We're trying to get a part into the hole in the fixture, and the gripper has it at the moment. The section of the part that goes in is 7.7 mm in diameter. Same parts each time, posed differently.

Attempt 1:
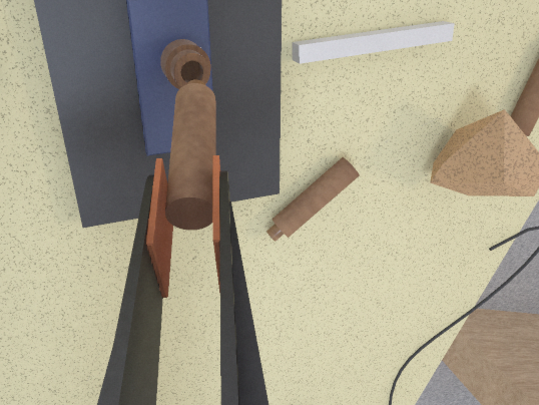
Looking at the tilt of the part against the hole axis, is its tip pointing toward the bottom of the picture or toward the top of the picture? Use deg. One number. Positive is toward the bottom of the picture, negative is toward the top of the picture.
-20
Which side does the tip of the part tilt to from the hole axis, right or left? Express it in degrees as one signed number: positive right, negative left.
14
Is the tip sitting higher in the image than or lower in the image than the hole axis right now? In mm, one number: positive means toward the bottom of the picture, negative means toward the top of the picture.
2
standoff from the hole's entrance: 17 mm

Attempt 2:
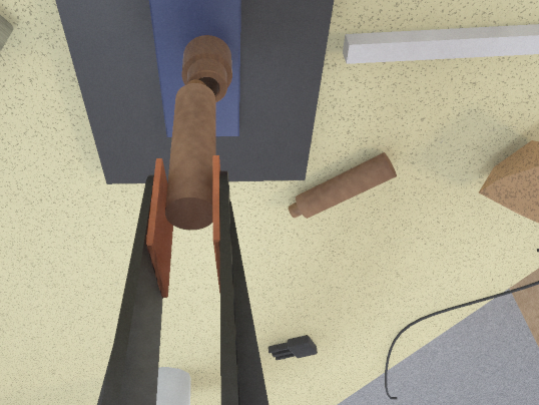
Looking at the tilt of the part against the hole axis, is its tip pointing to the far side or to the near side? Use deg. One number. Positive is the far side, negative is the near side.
0
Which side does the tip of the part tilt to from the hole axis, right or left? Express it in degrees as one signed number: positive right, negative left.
0
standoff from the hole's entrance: 0 mm

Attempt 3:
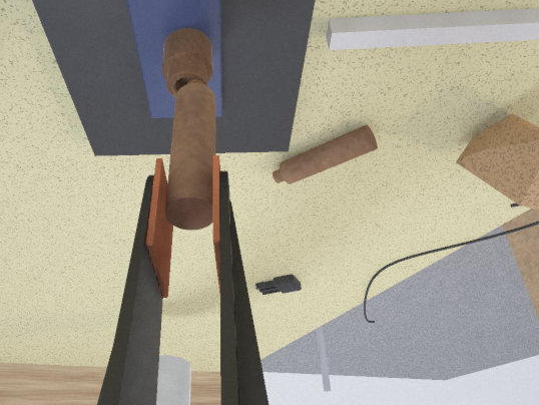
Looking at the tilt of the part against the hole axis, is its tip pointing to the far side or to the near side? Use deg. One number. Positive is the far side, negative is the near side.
11
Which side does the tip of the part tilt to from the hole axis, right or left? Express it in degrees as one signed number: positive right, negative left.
1
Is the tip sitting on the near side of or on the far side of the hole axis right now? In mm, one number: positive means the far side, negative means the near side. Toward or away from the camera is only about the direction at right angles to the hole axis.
-1
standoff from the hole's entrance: 2 mm
